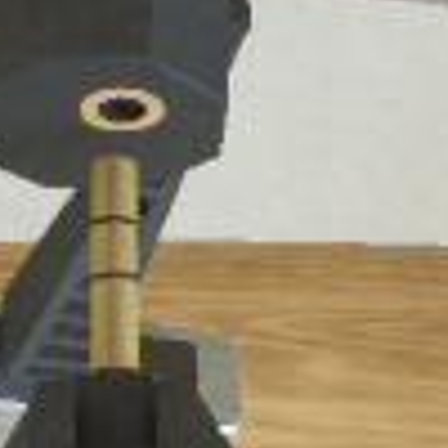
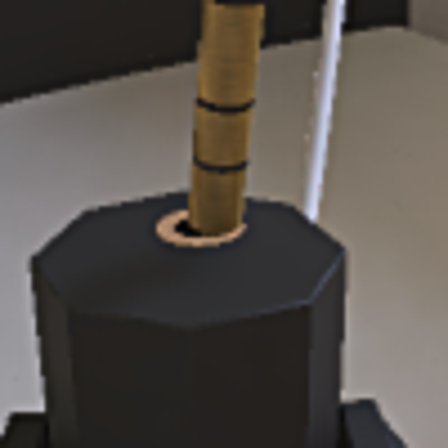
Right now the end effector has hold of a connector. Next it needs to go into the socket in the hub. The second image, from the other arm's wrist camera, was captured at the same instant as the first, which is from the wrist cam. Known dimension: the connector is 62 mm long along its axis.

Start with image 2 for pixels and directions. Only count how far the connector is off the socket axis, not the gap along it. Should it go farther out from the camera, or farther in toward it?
Farther out from the camera, 7.2 mm.
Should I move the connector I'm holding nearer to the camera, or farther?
I should move it farther.
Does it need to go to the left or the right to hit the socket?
left
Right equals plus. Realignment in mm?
-1.7 mm
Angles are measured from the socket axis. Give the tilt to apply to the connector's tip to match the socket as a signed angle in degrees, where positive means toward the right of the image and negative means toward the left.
+4.7°
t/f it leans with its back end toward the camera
true
